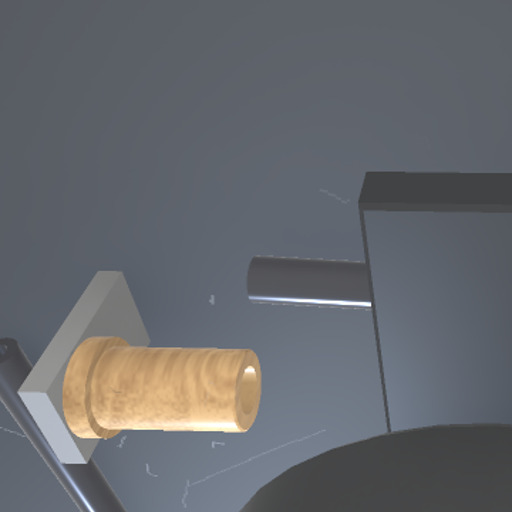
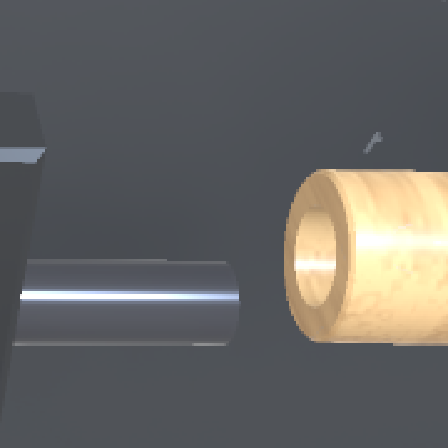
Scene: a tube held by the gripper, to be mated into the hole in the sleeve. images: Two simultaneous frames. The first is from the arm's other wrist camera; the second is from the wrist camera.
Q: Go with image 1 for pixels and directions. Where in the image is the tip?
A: [255, 279]

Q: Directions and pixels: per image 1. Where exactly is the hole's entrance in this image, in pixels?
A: [248, 390]

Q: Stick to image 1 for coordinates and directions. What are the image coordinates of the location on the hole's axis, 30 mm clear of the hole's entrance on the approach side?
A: [391, 393]

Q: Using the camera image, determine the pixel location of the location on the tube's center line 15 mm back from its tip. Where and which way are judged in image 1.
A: [326, 283]

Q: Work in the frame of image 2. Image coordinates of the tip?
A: [223, 303]

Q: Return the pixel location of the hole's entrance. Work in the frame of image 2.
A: [314, 255]

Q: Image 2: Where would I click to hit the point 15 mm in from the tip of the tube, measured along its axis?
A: [95, 302]

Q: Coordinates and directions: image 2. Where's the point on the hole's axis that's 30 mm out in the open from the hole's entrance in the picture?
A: [9, 250]

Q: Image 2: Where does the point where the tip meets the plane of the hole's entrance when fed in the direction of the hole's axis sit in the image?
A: [235, 303]

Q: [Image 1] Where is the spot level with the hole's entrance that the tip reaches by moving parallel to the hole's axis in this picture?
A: [248, 279]

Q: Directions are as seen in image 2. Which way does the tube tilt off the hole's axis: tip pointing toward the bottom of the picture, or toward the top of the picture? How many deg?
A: up, 1 degree

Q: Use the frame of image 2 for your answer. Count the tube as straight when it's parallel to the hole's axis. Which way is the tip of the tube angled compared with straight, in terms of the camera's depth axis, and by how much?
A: Away from the camera, 2°

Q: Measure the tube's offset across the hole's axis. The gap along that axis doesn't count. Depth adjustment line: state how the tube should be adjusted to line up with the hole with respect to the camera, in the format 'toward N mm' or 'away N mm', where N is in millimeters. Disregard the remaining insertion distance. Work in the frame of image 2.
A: toward 23 mm

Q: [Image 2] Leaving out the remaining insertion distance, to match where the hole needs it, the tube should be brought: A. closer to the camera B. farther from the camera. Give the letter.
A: A
